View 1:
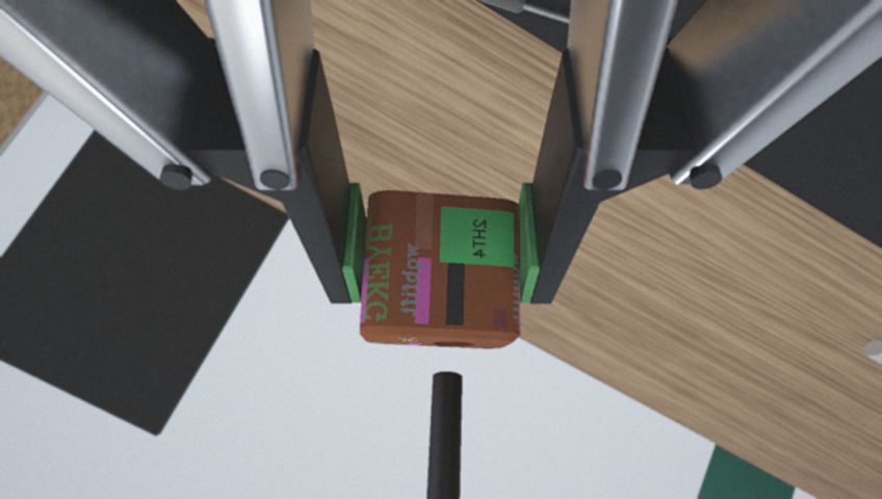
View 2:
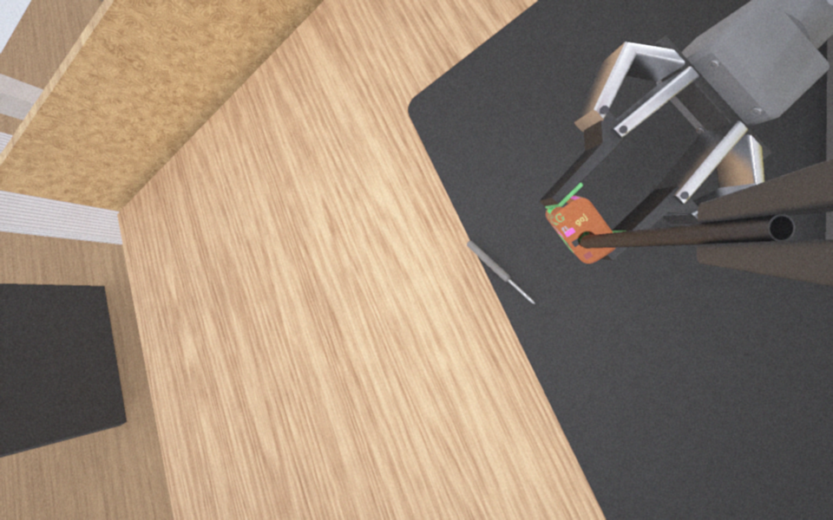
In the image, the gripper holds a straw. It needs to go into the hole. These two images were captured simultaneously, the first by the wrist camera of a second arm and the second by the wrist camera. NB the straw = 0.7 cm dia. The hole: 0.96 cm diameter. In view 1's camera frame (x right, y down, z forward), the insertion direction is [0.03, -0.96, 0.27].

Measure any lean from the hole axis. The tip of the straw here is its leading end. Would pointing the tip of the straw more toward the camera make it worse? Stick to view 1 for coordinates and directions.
No
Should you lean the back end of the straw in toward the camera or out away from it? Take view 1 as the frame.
away
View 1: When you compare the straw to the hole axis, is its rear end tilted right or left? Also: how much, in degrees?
0°
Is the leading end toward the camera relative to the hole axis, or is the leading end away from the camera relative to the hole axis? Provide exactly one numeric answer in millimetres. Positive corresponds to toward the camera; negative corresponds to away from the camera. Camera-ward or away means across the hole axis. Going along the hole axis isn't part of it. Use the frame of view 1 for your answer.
-1
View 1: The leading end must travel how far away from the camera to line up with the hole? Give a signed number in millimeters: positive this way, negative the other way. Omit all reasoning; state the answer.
-1
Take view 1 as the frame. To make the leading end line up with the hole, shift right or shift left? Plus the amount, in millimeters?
Right, 1 mm
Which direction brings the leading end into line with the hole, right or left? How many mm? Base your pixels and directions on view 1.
Right, 1 mm
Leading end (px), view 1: (447, 376)
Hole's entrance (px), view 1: (453, 344)
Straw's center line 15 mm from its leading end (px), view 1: (445, 443)
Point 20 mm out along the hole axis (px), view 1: (451, 435)
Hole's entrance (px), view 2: (586, 239)
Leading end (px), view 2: (587, 242)
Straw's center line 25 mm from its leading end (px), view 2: (613, 240)
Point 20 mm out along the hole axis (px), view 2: (597, 246)
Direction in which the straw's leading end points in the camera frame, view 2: [-0.02, -0.01, 1.00]
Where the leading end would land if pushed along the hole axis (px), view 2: (583, 239)
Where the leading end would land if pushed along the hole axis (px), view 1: (448, 344)
